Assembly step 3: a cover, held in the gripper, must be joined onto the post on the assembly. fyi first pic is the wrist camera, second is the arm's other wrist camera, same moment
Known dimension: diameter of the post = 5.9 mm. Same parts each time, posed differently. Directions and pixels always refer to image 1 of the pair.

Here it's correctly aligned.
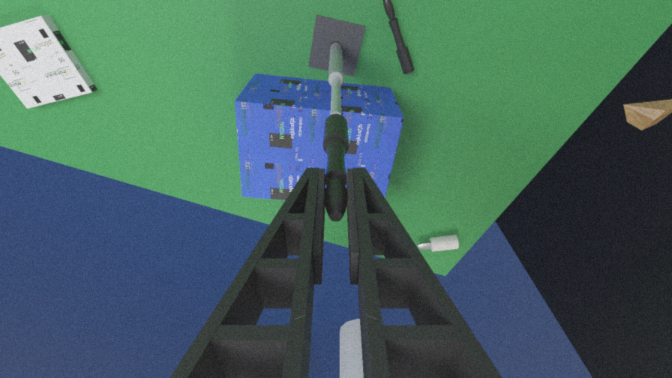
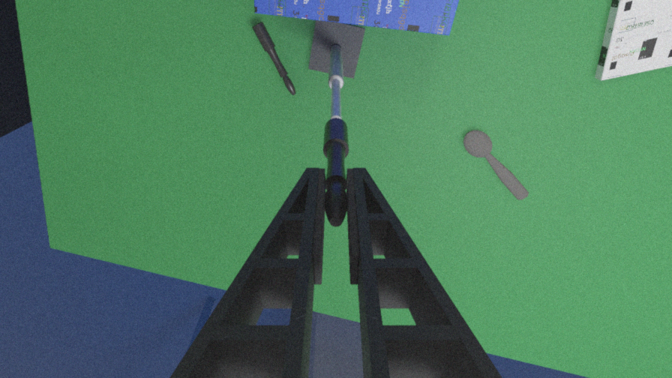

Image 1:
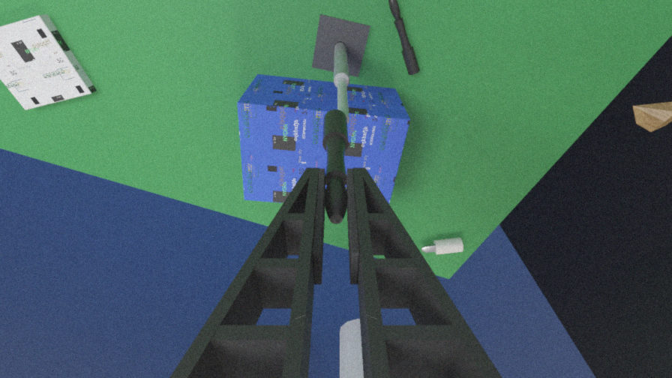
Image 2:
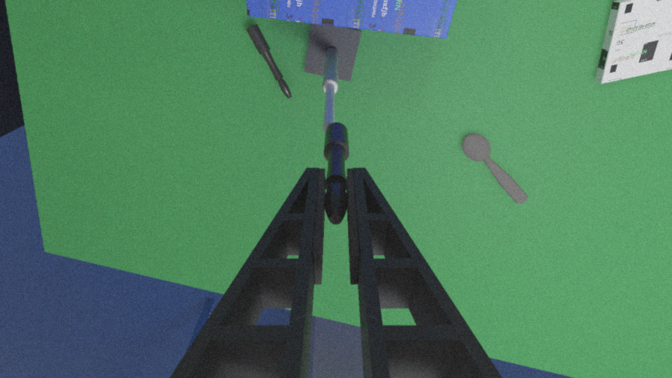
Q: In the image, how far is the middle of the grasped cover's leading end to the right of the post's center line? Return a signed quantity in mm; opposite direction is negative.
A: -4

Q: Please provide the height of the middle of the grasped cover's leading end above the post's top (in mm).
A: 3 mm

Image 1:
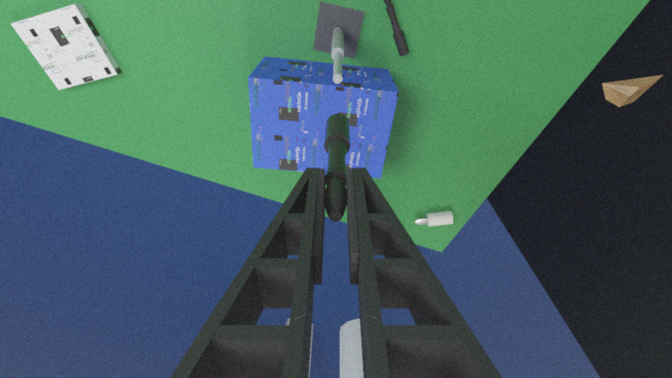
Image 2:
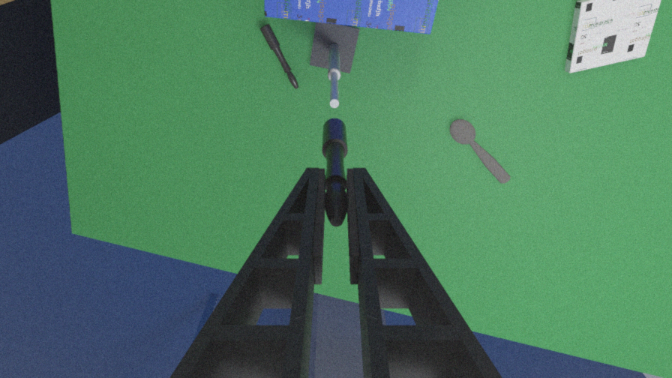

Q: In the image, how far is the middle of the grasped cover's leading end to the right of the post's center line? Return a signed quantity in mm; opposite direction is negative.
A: 0

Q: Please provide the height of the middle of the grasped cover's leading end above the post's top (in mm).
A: 54 mm

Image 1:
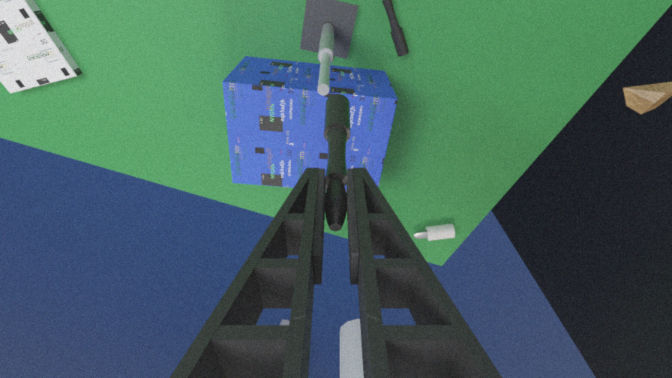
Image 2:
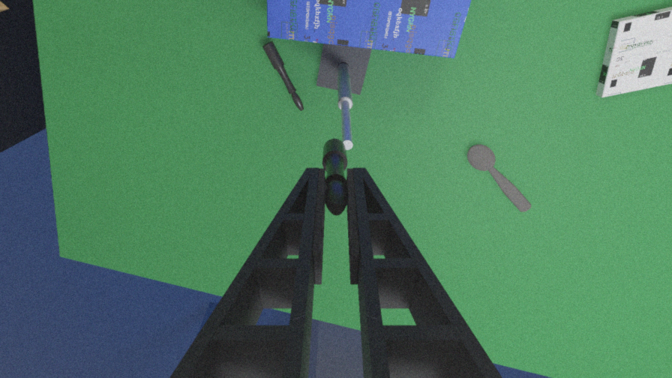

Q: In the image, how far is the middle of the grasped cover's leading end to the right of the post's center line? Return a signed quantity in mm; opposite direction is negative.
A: 7

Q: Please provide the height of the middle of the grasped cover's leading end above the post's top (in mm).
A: 11 mm

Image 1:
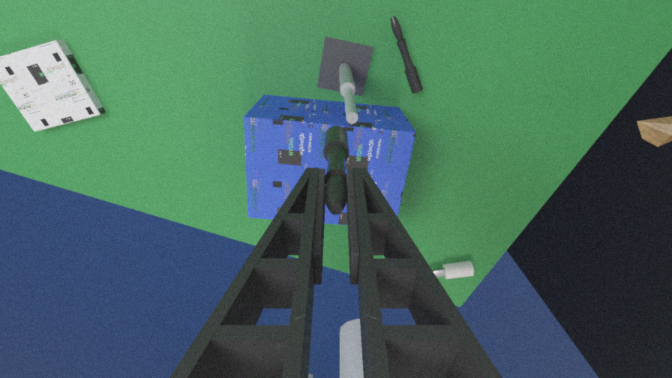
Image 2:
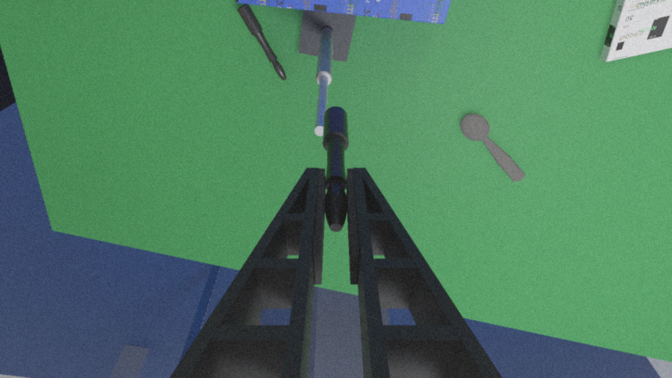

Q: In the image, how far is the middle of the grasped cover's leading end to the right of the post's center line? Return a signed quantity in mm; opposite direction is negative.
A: -9

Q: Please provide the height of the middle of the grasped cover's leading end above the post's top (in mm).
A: 2 mm
